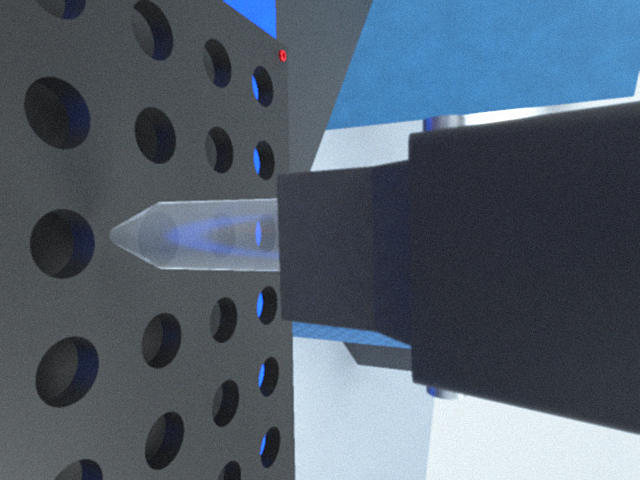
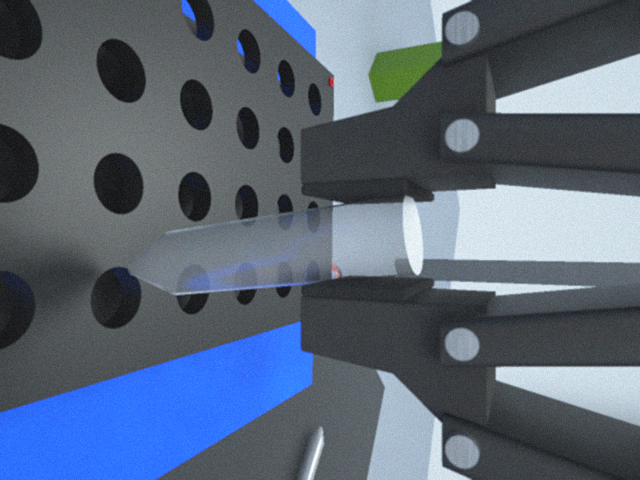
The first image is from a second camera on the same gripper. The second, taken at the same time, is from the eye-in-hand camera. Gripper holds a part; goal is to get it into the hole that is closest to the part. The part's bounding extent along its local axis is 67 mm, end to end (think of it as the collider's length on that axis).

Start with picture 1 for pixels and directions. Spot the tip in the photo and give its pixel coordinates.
[115, 235]
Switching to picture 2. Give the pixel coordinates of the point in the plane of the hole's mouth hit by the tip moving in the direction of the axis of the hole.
[113, 267]
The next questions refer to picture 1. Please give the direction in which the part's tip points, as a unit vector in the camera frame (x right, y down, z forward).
[-0.95, 0.00, 0.31]
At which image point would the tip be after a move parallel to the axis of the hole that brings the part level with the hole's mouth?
[94, 235]
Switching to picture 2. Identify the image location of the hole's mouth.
[117, 297]
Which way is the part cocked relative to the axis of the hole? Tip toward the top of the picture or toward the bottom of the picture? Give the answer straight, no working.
down
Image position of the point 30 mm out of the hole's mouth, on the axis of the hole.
[217, 304]
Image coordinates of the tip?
[133, 267]
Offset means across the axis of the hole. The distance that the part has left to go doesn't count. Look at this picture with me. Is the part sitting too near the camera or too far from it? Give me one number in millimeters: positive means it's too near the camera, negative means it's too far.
+2 mm
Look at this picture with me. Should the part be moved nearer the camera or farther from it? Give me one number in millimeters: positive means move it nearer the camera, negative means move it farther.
-2 mm
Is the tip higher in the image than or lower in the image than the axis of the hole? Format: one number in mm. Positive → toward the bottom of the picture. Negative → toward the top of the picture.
-7
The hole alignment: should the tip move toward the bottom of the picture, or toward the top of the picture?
down
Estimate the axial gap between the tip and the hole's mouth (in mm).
7
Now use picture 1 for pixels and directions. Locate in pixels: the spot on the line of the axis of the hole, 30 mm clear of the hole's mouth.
[171, 244]
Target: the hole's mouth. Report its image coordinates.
[64, 243]
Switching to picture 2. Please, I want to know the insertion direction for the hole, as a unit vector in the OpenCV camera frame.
[-0.91, 0.00, 0.41]
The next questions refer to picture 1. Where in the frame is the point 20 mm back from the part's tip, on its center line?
[191, 235]
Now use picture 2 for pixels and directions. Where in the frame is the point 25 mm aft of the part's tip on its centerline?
[220, 257]
